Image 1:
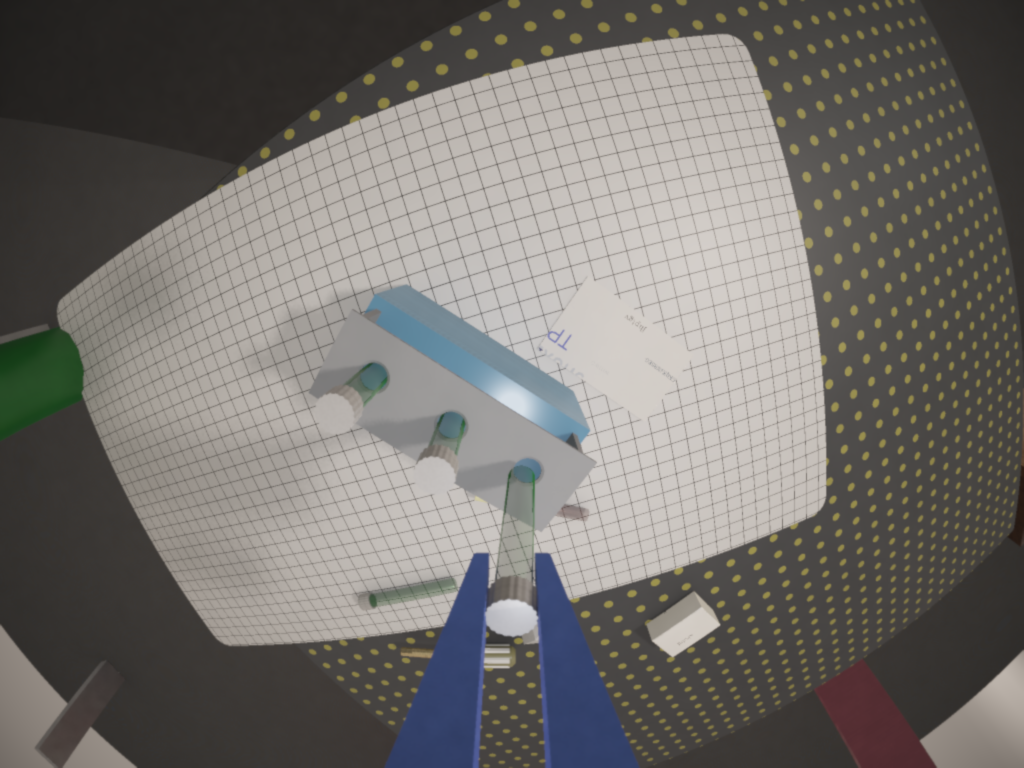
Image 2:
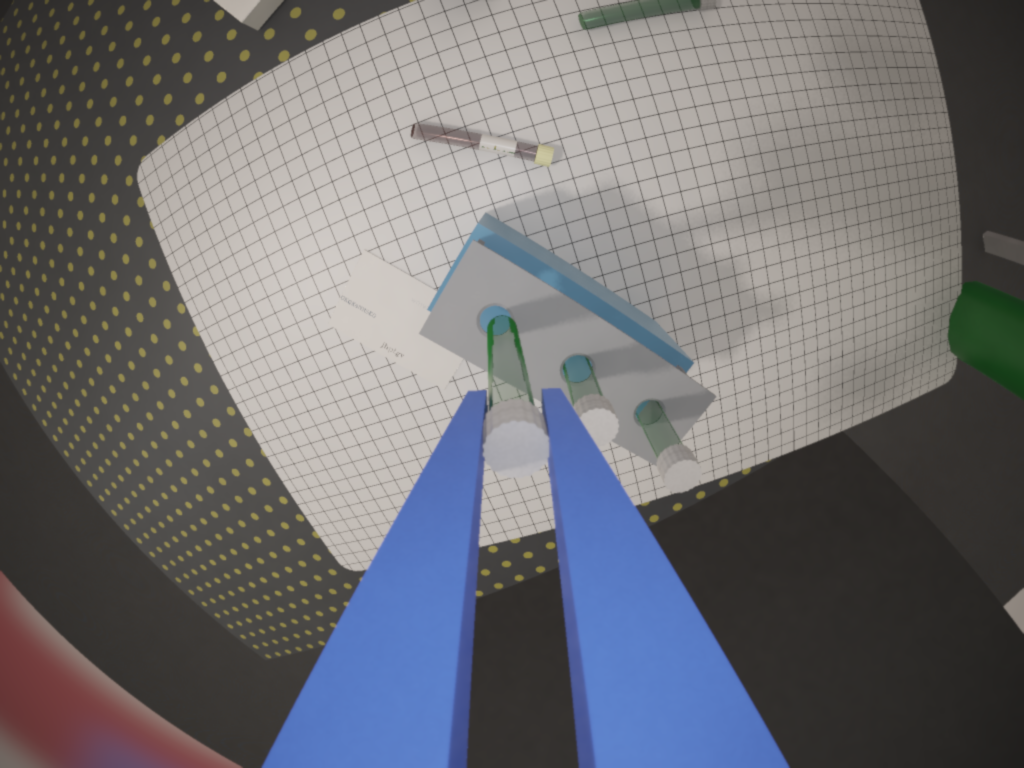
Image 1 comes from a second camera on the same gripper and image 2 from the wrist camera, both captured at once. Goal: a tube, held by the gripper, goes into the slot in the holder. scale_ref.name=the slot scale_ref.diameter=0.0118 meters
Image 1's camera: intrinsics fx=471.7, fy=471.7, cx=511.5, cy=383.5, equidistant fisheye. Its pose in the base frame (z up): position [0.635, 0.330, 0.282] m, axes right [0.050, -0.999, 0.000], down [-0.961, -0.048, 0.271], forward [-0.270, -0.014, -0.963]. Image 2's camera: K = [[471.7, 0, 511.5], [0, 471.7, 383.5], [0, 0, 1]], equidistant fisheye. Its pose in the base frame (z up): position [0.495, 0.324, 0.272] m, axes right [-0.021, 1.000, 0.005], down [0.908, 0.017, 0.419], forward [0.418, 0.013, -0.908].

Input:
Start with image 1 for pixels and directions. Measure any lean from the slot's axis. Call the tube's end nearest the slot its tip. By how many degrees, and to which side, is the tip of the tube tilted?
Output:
3° to the right
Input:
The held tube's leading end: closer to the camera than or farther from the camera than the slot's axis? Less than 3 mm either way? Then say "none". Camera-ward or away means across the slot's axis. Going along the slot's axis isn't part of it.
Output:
none
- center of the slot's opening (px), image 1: (527, 471)
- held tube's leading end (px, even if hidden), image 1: (521, 476)
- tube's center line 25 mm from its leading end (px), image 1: (519, 508)
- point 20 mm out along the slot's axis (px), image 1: (528, 494)
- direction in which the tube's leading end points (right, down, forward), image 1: [0.05, -0.28, 0.96]
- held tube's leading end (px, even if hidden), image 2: (502, 329)
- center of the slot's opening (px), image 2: (495, 321)
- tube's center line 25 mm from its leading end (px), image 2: (505, 353)
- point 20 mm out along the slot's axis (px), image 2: (493, 339)
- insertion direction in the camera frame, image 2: [0.00, -0.42, 0.91]
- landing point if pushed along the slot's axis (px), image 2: (502, 323)
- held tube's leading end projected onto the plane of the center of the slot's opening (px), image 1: (521, 469)
